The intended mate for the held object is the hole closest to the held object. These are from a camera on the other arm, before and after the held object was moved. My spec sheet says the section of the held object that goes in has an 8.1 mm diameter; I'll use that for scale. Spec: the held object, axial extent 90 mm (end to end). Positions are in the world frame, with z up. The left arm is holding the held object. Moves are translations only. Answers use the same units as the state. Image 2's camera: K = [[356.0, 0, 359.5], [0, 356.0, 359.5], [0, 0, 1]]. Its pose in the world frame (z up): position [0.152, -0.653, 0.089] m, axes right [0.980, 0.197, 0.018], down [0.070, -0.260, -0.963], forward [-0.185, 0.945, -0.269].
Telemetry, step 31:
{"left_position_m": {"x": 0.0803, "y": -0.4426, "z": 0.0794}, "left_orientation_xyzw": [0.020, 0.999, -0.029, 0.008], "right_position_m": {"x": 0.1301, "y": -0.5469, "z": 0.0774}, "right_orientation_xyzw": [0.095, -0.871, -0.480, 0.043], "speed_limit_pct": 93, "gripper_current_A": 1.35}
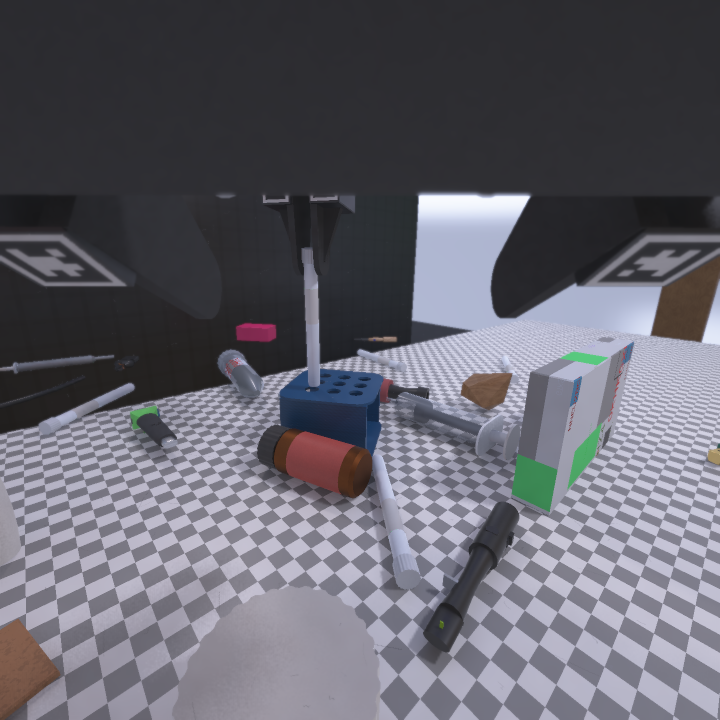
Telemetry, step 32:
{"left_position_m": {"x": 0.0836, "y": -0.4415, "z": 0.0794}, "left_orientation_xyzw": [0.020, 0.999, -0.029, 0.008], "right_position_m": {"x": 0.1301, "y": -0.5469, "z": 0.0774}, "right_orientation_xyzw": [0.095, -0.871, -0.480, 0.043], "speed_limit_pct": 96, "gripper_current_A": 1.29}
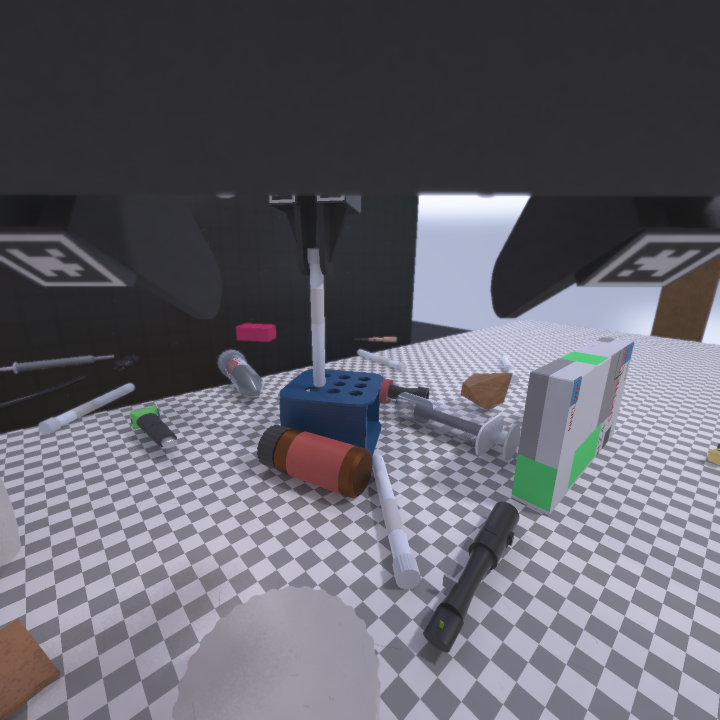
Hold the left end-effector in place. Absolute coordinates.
{"x": 0.0836, "y": -0.4415, "z": 0.0794}
